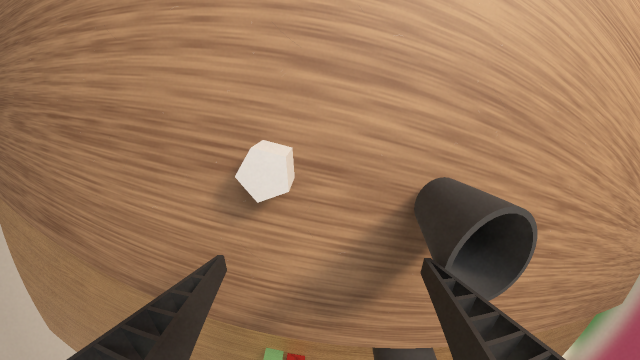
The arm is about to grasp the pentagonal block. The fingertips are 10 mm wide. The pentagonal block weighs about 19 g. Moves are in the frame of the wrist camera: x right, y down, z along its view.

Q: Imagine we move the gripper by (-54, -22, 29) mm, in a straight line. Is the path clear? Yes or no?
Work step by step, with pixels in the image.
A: Path of the gripper's tip: (323, 268) to (234, 214)
Height above the table: 66 mm to 32 mm
Nothing is in the way.
Answer: Yes

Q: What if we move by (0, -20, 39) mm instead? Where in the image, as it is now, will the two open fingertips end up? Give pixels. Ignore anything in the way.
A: (245, 214) and (400, 216)

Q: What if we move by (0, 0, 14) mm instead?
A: (234, 255) and (412, 257)
